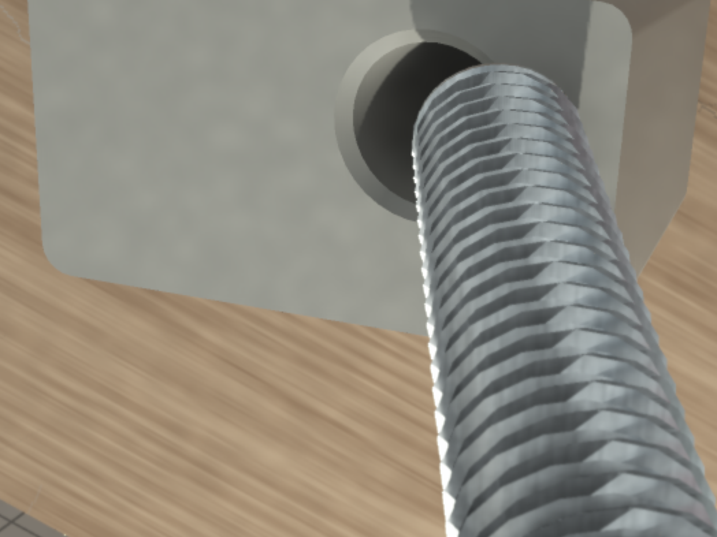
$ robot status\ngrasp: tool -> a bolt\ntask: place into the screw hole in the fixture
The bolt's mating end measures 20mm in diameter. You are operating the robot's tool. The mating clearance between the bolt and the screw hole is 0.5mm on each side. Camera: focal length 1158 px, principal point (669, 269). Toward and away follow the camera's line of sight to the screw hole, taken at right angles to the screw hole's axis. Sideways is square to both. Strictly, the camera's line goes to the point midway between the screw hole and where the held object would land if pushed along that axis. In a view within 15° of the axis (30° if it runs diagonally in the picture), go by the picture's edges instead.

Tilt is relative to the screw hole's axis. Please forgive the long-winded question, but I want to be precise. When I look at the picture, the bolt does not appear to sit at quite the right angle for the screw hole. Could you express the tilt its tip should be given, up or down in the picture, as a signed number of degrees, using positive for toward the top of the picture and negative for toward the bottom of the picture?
-25°

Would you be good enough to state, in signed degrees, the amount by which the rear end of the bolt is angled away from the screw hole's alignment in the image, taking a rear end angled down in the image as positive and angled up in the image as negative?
+25°

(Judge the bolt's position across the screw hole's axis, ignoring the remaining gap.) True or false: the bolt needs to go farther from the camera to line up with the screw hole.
True

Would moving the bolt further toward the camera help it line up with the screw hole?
No

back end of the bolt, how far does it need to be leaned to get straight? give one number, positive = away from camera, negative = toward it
+11°

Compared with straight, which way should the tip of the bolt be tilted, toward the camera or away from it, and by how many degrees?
Toward the camera, 11°

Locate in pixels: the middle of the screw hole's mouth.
(428, 129)

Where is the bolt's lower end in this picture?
(497, 136)

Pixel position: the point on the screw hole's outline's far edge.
(361, 168)

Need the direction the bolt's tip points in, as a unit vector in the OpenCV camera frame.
[-0.22, -0.55, 0.80]

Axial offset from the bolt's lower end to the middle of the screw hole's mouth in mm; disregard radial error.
6 mm

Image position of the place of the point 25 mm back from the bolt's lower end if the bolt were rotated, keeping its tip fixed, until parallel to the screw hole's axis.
(421, 186)

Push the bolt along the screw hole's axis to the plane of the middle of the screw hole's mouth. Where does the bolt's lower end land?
(511, 127)
